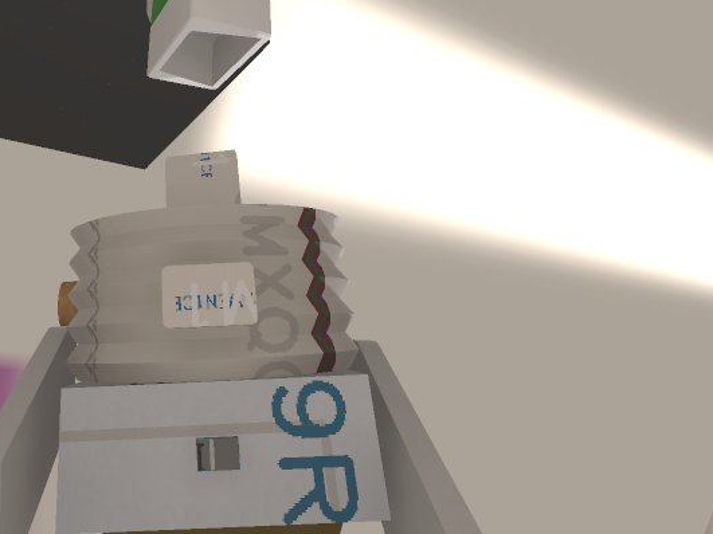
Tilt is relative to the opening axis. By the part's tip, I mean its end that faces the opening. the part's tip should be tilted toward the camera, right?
no
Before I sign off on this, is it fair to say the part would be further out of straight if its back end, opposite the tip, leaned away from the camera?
Yes
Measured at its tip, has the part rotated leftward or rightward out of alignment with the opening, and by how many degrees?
Leftward, 5°
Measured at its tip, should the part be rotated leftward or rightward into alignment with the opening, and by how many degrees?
Rightward, 5°
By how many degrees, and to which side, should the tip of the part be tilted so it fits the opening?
5° to the right
